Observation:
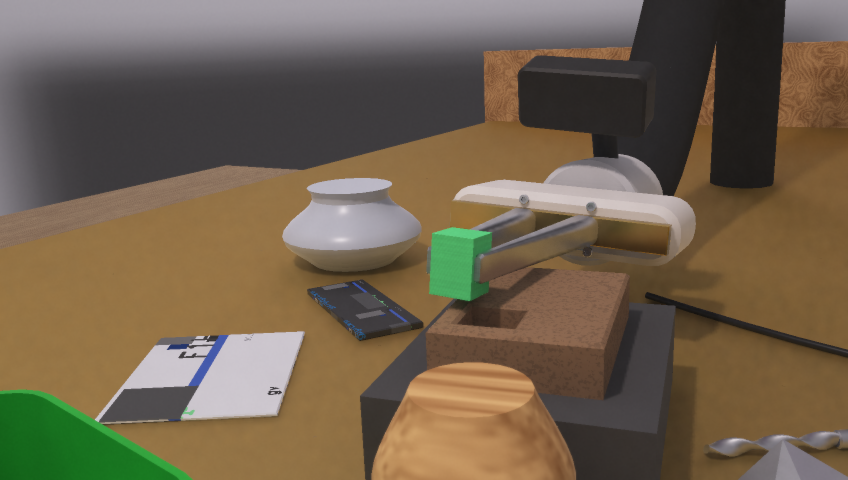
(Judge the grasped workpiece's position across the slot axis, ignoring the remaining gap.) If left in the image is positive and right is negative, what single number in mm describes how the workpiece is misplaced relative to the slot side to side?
+11.7 mm
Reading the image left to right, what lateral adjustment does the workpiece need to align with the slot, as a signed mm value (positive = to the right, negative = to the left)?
+11.7 mm
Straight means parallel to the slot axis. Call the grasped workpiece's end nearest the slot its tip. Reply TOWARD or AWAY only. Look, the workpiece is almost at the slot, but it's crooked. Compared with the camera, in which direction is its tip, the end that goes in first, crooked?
TOWARD
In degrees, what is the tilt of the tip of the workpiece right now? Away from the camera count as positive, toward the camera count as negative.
-4.0°
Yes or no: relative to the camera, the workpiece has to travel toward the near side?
Yes
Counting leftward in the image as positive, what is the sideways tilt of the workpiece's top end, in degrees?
-4.6°
